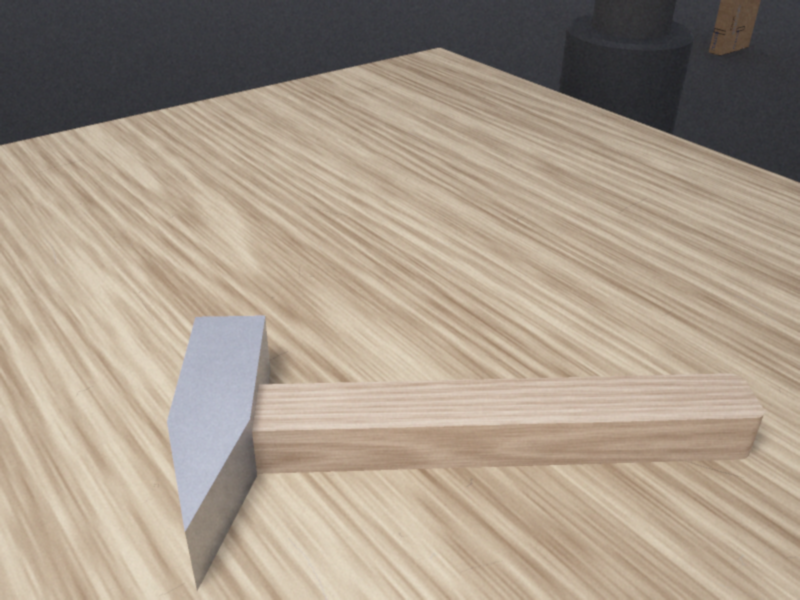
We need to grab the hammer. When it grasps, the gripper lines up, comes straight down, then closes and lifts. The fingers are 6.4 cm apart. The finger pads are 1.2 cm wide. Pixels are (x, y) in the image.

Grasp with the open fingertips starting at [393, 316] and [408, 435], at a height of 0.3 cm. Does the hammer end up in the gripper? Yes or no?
No
